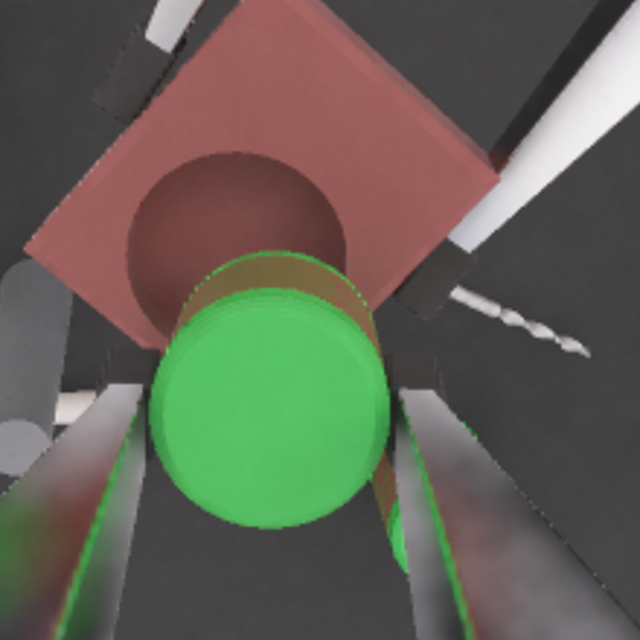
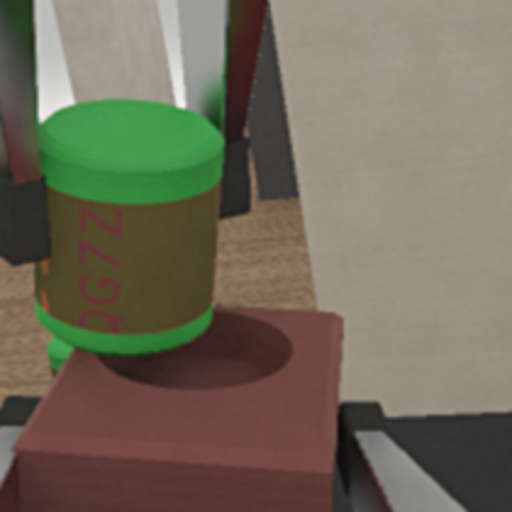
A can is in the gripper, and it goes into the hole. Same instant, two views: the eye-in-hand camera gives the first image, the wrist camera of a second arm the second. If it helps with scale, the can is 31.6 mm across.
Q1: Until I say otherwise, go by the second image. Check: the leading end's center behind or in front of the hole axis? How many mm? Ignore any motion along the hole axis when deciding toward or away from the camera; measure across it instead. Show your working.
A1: The second image: leading end at (124, 317), hole at (194, 346)
The first image: leading end at (276, 348), hole at (236, 259)
Let g be the gap along the axis, d the offset away from the second image's camera, and s the offset to the right in the second image
s ≈ -12.5 mm
In the second image it looks 5.1 mm out along the axis: 0.91 g + 0.41 d + 0.01 s = 5.1
In the first image it looks 12.0 mm out along the axis: 0.31 g + 0.9 d - 0.3 s = 12.0
Solving: g = 1.9 mm, d = 8.5 mm
So: 8.5 mm behind

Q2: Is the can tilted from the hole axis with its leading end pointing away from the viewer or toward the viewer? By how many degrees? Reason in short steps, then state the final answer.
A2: If it were straight, the can would be seen about 67° from end-on
It's seen about 61° from end-on
Its back end leans 67 - 61 = 6° toward the viewer, so its leading end points away from the viewer
So: 6° away

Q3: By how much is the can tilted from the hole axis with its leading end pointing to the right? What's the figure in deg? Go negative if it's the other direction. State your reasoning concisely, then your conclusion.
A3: Leading end at (124, 317)
30 mm back along its center line: (128, 161)
If it were straight, that would be at (120, 155)
The difference has a component of 8.1 px to the right
At about 5.93 px/mm, that's 8.1 / 5.93 = 1.4 mm
Its back end leans asin(1.4 / 30) = 3° that way, so its leading end points to the left
So: -3
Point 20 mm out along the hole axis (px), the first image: (226, 302)
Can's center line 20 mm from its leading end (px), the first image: (273, 383)
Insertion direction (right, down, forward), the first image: [-0.01, -0.28, 0.96]
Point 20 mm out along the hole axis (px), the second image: (195, 237)
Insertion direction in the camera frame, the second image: [-0.01, 0.93, 0.36]
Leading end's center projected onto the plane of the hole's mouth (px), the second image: (124, 328)
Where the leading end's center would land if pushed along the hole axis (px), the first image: (277, 343)

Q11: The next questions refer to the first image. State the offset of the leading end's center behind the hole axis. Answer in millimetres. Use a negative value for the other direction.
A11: 12.6

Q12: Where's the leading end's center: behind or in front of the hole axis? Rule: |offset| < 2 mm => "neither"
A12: Behind
